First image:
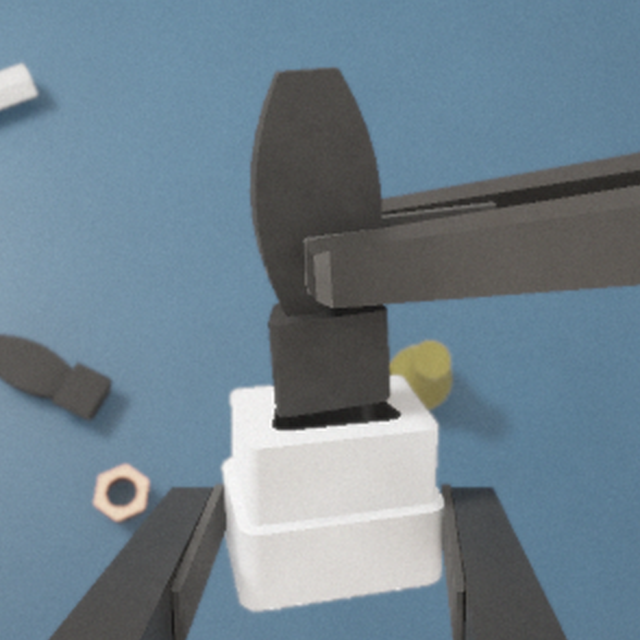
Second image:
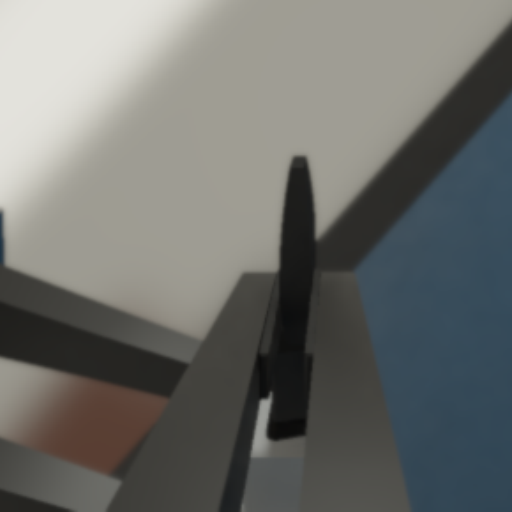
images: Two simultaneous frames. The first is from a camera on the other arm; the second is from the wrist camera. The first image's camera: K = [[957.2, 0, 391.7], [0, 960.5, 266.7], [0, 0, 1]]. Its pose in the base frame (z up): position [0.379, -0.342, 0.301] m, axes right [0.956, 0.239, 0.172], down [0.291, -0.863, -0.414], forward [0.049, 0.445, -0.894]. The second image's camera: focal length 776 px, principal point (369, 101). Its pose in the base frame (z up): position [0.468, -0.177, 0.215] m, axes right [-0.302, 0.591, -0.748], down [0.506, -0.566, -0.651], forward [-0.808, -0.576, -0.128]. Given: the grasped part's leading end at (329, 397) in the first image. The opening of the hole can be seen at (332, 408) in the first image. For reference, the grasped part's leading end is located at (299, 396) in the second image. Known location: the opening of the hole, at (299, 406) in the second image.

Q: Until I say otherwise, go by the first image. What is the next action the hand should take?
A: Swing the grasped part's back end 4 degrees right, pivoting on its tip. Then guide it straight in.
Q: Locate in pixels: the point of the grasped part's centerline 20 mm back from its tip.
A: (320, 262)
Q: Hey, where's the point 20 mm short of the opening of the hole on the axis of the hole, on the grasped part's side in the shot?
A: (333, 275)
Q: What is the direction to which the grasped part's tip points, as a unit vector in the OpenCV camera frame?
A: [0.04, 0.95, 0.30]
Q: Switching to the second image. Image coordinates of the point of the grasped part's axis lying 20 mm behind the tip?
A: (298, 297)
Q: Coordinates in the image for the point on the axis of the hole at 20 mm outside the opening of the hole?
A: (296, 312)
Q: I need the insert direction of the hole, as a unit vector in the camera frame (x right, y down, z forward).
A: [0.00, 0.96, 0.27]
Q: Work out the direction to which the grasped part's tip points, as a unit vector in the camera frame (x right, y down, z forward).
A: [-0.01, 0.98, 0.21]
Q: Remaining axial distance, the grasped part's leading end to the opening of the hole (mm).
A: 1.9 mm
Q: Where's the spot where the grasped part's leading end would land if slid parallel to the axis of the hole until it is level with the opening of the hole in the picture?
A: (299, 405)
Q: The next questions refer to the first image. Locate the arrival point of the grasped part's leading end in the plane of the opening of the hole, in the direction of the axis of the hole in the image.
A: (328, 409)
